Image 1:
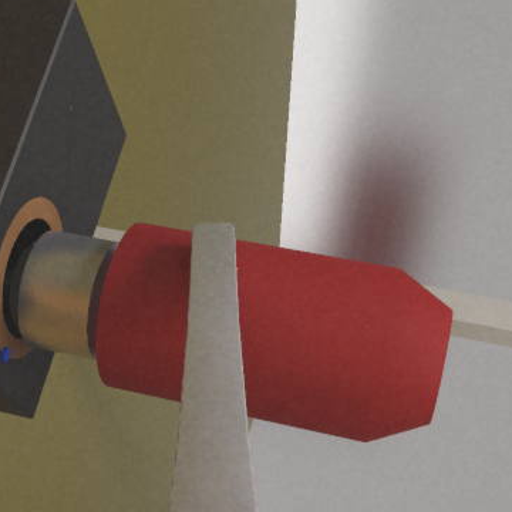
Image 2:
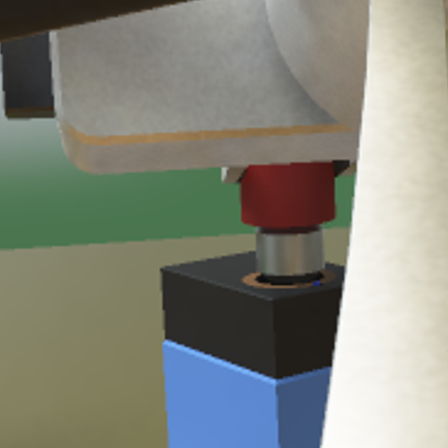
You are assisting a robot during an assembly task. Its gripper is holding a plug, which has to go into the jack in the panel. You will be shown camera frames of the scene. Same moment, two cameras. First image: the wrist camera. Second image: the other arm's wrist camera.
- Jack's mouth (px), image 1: (30, 278)
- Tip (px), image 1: (28, 285)
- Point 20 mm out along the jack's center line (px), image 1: (172, 306)
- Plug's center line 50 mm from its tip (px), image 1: (404, 360)
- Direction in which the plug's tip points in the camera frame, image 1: [-0.96, -0.19, 0.20]
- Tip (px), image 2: (291, 277)
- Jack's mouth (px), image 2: (289, 277)
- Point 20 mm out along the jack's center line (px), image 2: (285, 193)
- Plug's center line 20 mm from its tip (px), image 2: (287, 193)
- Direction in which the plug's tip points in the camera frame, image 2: [0.03, 0.98, 0.19]
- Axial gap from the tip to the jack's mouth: 0.2 mm
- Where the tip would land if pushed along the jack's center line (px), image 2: (291, 278)
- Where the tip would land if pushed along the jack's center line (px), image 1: (27, 285)
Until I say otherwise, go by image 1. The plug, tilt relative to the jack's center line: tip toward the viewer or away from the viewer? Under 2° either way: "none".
none
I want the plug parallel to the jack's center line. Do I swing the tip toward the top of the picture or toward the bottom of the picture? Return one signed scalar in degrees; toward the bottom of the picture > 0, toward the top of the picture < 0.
0.0
